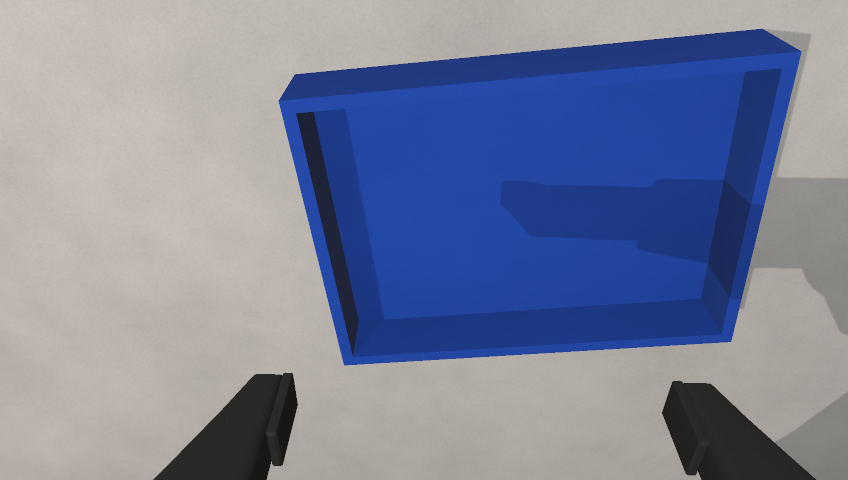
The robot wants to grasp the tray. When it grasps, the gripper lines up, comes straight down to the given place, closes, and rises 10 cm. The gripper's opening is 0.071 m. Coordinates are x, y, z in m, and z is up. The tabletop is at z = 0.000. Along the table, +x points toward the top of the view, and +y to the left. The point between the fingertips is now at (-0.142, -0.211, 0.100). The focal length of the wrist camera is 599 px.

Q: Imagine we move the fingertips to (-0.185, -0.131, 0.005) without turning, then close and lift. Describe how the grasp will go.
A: A finger hits the tray on the way in.

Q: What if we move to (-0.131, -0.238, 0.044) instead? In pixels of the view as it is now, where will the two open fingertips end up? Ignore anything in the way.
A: (436, 199) and (711, 203)
